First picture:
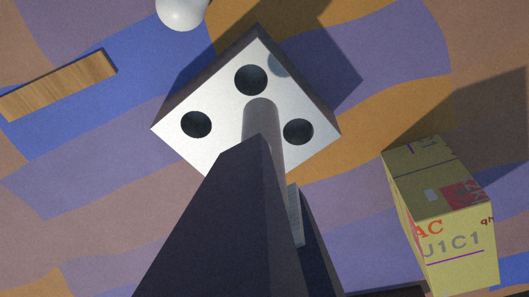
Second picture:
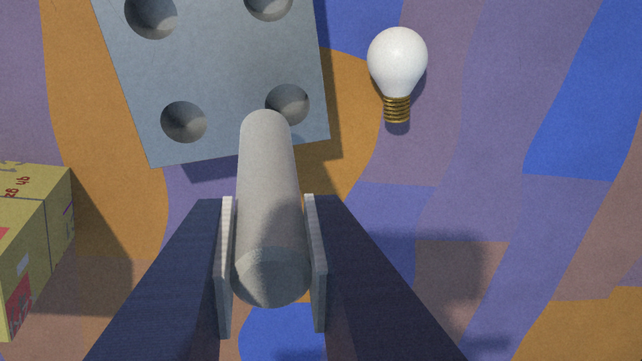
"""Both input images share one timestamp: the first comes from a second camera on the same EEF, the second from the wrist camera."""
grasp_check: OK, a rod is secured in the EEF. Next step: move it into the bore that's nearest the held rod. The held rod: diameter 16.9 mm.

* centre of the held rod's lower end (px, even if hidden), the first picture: [260, 112]
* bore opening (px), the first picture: [251, 80]
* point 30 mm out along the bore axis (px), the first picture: [249, 105]
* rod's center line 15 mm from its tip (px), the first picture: [260, 126]
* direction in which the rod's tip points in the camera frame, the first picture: [-0.02, -0.51, 0.86]
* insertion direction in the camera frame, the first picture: [-0.01, -0.53, 0.85]
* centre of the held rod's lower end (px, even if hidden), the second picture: [265, 129]
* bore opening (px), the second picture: [287, 105]
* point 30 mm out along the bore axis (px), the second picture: [292, 137]
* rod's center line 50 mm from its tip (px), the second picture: [268, 211]
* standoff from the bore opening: 22 mm
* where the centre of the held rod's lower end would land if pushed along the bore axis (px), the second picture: [264, 107]
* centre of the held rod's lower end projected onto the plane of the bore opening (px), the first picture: [260, 93]
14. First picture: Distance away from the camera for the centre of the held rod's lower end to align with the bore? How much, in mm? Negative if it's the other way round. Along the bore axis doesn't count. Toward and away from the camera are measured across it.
-7
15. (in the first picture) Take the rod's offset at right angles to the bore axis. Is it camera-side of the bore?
No.
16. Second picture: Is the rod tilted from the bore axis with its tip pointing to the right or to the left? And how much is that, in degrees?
0°
